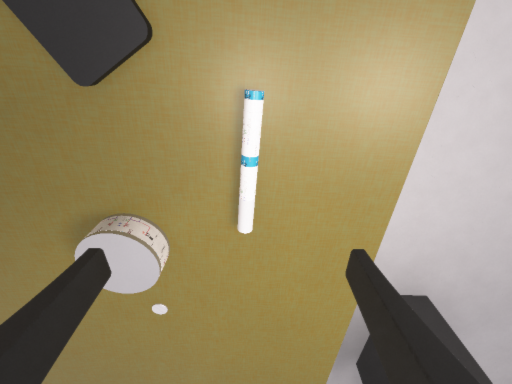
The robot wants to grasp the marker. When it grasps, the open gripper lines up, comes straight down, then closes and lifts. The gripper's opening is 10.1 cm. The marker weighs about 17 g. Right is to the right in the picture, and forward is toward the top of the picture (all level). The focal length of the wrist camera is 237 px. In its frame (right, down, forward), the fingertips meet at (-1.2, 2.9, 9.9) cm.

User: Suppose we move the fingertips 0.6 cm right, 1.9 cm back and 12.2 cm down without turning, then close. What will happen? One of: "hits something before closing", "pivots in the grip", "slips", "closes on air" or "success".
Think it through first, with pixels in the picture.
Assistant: Open fingertips: (193, 179) and (304, 179)
Their height above the table: 2.1 cm
Way in: clear.
Between the pads: nothing. They close 0.5 cm short of it.
Answer: closes on air

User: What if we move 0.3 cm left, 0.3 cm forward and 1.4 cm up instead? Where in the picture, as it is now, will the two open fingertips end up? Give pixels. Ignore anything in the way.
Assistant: (75, 284) and (356, 284)

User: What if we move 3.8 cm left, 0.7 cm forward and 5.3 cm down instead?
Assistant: (88, 188) and (256, 189)
